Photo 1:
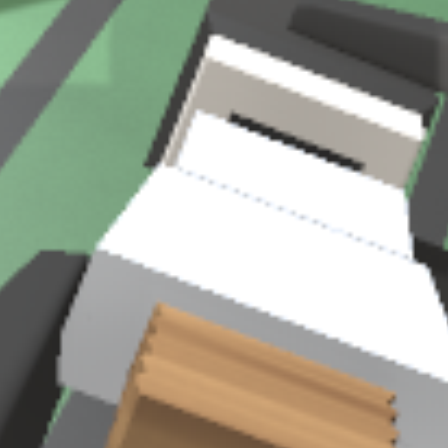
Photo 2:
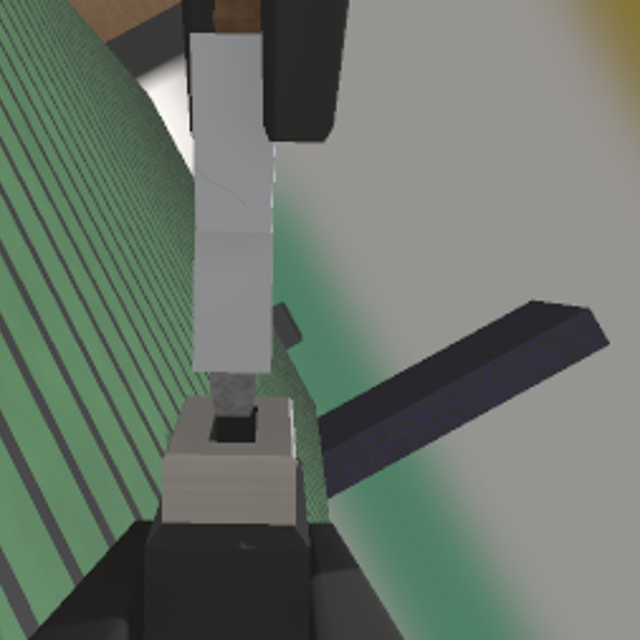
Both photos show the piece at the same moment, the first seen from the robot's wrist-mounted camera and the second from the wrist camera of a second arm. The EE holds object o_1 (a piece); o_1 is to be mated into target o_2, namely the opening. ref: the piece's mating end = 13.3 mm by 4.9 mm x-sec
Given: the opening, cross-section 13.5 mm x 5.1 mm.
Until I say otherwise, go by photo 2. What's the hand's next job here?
It's lined up and straight, so push it straight in.
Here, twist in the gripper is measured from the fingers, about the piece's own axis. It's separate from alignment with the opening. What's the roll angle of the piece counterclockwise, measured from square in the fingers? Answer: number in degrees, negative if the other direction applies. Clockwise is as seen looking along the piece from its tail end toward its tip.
-20
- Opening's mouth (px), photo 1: [288, 163]
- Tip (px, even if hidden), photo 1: [286, 171]
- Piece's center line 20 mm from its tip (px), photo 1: [276, 258]
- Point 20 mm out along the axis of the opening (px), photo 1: [278, 246]
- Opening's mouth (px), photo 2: [234, 422]
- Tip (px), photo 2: [235, 402]
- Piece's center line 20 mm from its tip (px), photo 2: [238, 230]
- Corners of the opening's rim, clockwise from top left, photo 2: [216, 405], [257, 406], [255, 442], [208, 441]
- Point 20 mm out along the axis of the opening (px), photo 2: [237, 250]
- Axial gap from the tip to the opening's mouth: 2.4 mm
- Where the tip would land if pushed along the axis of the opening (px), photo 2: [235, 422]
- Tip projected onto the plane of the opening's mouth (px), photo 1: [287, 162]
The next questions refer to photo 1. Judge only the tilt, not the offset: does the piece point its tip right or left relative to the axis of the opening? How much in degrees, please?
0°
